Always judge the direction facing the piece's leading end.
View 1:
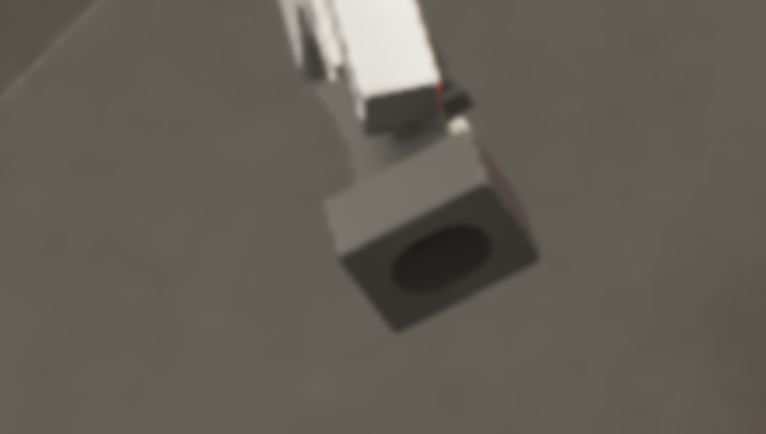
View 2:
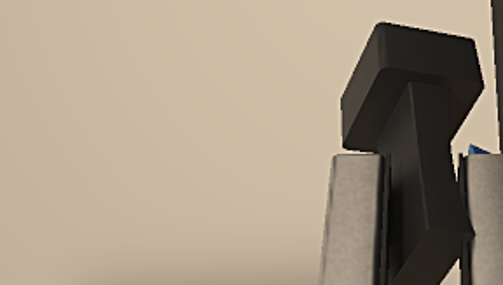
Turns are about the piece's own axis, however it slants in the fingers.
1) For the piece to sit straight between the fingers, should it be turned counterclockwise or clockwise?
clockwise

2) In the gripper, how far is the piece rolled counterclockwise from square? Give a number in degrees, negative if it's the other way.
+21

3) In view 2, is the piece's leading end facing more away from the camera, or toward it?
away

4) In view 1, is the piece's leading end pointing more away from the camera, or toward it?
toward
